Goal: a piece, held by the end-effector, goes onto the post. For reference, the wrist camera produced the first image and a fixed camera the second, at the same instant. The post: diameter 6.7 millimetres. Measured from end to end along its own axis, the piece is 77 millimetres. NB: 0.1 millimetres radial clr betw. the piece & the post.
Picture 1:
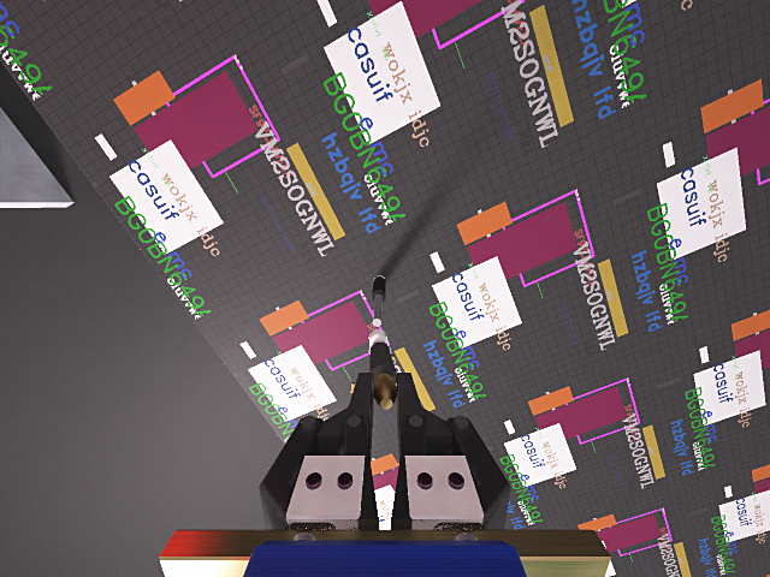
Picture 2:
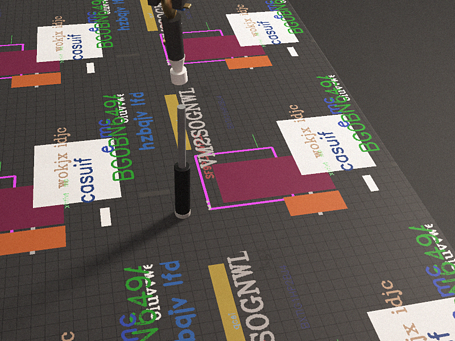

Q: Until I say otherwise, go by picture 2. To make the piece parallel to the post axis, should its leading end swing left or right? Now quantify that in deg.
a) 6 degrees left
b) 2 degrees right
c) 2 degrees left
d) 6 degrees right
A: a
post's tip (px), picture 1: [376, 322]
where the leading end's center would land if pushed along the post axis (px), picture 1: [378, 323]
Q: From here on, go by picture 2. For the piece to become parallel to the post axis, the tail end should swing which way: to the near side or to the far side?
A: far side
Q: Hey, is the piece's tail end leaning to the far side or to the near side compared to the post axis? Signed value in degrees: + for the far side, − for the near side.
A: -4
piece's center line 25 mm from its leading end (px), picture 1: [380, 352]
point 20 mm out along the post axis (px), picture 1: [376, 334]
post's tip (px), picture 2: [181, 106]
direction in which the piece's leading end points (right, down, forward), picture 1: [-0.07, -0.19, 0.98]
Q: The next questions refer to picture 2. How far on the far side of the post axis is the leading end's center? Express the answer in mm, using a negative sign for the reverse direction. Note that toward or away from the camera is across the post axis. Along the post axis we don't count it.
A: 1.3
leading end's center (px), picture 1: [378, 337]
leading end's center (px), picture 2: [179, 80]
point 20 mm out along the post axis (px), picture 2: [181, 85]
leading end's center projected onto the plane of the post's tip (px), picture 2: [179, 105]
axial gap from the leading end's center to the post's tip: 23.5 mm
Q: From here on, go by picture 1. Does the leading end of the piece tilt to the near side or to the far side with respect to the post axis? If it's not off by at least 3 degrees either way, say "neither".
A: far side
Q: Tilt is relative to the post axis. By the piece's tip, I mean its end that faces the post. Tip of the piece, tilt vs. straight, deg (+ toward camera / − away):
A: -6°
